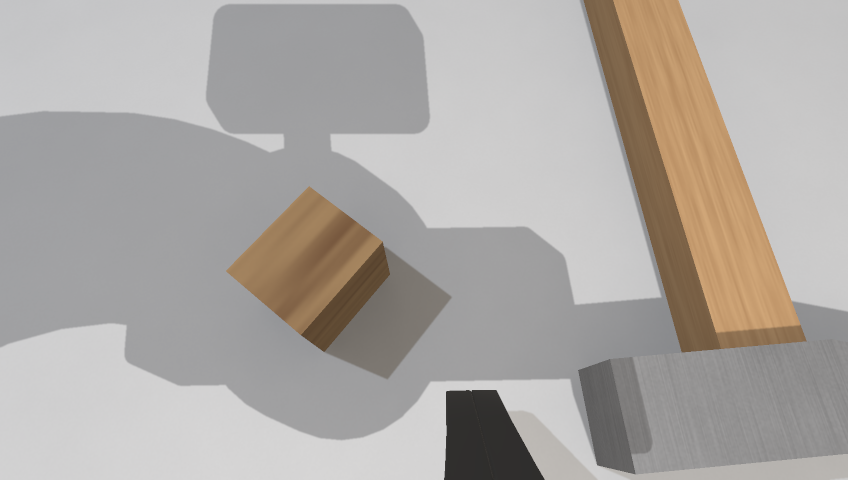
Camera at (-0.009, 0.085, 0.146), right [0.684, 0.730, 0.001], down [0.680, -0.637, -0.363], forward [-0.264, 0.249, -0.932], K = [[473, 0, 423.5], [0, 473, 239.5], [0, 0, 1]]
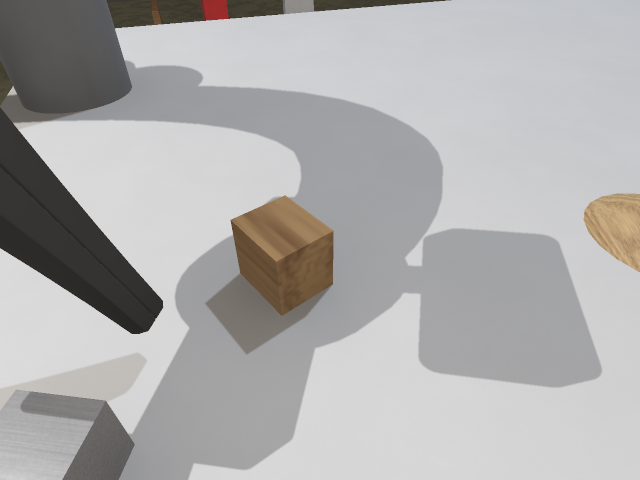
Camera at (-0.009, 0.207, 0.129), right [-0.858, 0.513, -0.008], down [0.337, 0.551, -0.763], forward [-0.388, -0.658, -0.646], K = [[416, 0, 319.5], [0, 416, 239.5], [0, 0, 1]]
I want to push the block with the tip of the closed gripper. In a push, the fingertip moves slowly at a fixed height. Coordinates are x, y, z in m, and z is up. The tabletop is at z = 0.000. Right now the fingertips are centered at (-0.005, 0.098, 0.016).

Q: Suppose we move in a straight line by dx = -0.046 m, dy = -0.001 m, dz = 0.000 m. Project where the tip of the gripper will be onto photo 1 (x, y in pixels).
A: (354, 277)

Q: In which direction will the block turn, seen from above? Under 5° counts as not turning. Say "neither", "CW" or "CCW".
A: CCW
